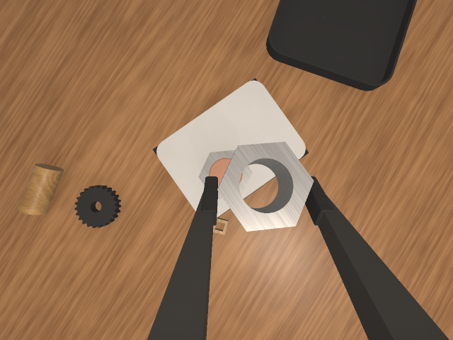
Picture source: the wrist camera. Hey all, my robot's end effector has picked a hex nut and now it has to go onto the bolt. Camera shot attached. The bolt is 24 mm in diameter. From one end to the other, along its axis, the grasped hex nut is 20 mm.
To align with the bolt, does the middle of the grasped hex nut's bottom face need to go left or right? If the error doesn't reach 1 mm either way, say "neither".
Left
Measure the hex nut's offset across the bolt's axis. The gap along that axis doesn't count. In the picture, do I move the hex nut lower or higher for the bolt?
Move it higher in the picture.
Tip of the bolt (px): (225,174)
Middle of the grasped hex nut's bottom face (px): (256,185)
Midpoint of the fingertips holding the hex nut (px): (259,183)
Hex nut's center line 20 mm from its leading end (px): (266,185)
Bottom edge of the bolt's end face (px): (225,190)
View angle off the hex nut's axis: 13°
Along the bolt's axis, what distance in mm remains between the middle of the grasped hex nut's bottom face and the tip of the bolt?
Can't tell exactly when looking along the axis: roughly 22 to 35 mm. A look from the side would settle it.
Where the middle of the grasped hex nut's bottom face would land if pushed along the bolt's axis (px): (250,183)
